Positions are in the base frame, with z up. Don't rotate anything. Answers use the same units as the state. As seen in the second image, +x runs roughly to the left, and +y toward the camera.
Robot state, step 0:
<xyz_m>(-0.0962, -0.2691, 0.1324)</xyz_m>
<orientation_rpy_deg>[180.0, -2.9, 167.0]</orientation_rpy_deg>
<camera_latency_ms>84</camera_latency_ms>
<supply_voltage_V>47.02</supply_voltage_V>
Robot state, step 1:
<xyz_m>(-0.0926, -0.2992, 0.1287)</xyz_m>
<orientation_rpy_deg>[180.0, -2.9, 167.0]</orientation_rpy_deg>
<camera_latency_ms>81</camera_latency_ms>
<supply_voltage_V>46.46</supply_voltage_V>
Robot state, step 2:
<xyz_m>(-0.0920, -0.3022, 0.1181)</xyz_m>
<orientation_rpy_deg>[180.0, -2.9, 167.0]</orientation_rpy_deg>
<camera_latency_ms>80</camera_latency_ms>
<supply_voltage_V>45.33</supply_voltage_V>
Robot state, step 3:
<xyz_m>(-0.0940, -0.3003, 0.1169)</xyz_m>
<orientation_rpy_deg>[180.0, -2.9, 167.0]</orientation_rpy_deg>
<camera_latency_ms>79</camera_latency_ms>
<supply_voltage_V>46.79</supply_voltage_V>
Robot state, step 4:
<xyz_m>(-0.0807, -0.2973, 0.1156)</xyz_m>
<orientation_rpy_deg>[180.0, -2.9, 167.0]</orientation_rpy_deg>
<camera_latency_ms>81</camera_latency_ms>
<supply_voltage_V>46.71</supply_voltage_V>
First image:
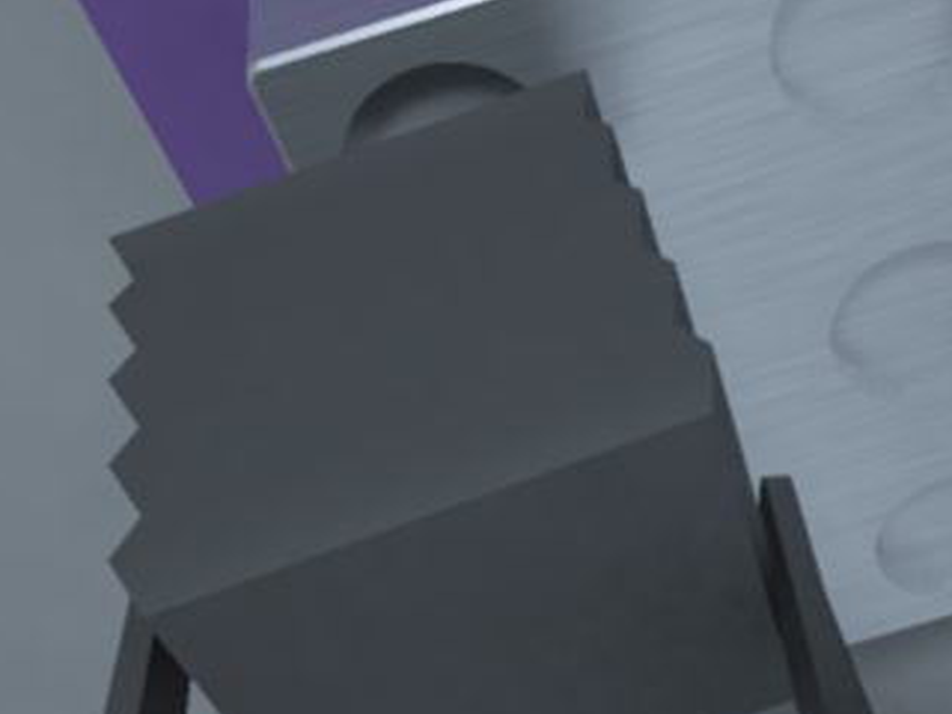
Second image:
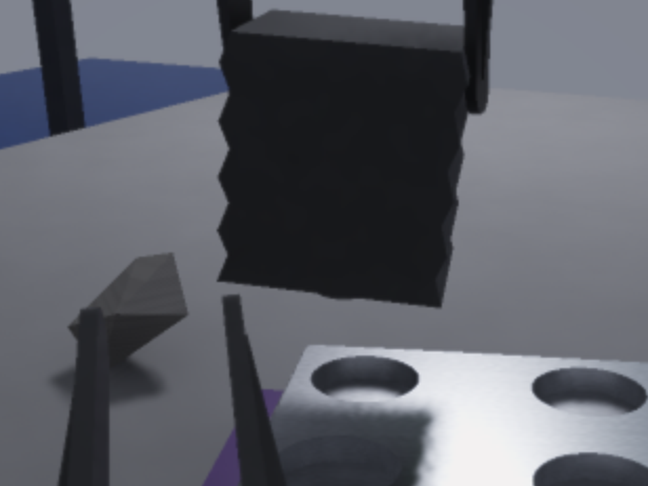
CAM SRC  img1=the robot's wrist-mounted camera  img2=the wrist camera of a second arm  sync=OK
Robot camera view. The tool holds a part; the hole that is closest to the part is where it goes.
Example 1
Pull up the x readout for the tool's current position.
-0.0807
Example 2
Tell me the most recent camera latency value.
81 ms
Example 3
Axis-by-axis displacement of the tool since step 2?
(0.0113, 0.0049, -0.0025)
